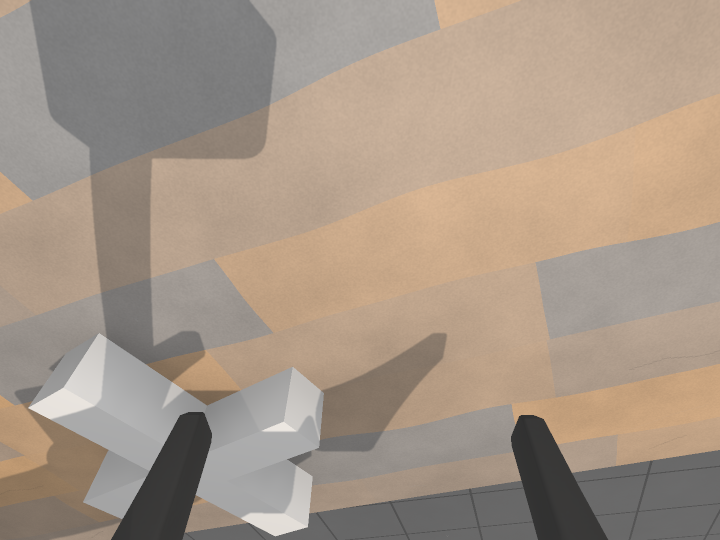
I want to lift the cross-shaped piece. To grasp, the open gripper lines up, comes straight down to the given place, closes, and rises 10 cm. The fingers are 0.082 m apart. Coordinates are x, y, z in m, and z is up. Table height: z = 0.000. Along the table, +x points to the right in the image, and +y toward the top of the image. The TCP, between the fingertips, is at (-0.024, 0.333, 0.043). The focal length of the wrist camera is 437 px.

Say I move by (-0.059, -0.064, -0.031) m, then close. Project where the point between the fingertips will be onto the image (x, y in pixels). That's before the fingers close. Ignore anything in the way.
(218, 442)

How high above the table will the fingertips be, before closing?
0.012 m

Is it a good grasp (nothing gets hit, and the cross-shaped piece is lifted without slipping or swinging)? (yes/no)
yes

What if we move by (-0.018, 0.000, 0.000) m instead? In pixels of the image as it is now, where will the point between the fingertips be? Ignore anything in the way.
(295, 424)

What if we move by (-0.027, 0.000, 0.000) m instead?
(260, 423)
